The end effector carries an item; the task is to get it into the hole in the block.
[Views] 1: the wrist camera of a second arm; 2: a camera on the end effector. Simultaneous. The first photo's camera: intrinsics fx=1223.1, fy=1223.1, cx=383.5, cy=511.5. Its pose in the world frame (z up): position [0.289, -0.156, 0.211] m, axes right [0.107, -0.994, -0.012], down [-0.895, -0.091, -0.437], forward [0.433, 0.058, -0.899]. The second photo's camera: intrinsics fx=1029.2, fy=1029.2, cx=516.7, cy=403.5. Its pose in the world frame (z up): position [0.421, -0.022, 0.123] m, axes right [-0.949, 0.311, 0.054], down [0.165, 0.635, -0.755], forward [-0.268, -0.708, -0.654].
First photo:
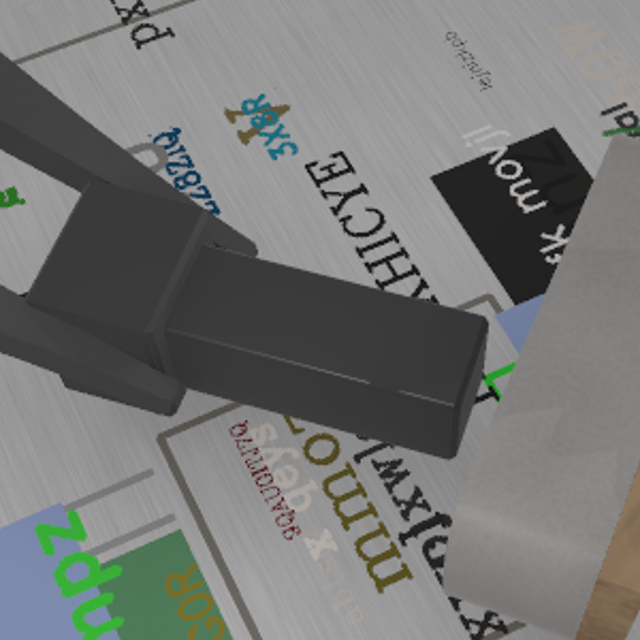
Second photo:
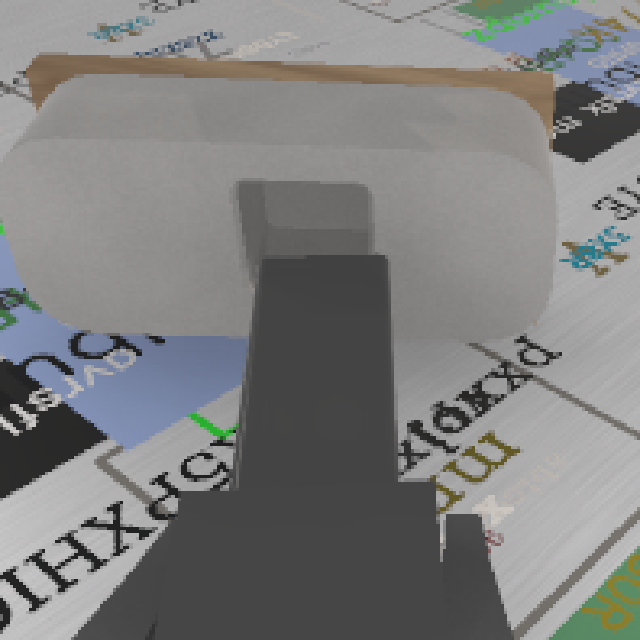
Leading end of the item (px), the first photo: [472, 391]
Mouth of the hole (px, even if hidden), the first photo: [527, 368]
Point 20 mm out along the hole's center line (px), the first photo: [419, 332]
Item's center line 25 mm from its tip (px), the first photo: [337, 355]
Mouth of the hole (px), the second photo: [306, 242]
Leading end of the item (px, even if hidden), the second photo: [328, 305]
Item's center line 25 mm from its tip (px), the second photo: [324, 408]
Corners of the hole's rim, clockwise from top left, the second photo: [234, 184], [367, 188], [372, 295], [250, 292]
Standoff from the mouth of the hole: 8.3 mm
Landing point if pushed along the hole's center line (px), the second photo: [333, 275]
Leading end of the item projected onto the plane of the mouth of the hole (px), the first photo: [517, 406]

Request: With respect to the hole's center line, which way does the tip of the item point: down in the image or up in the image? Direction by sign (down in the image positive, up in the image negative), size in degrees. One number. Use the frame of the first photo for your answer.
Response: -4

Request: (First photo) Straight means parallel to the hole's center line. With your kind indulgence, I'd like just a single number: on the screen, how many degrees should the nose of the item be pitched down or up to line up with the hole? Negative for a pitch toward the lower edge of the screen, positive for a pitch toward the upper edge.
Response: -4°

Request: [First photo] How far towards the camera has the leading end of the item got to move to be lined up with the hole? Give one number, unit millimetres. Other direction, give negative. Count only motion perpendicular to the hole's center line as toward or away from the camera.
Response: 3.3

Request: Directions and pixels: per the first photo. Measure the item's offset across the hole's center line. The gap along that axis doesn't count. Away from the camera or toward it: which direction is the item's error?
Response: Away from the camera.

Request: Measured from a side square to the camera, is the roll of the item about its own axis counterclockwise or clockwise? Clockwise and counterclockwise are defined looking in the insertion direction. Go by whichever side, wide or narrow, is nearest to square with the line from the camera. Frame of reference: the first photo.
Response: Counterclockwise

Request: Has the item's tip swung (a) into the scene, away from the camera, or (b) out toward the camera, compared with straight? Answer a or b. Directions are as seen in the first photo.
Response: a

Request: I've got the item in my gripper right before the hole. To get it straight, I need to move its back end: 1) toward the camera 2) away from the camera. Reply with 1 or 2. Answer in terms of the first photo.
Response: 2
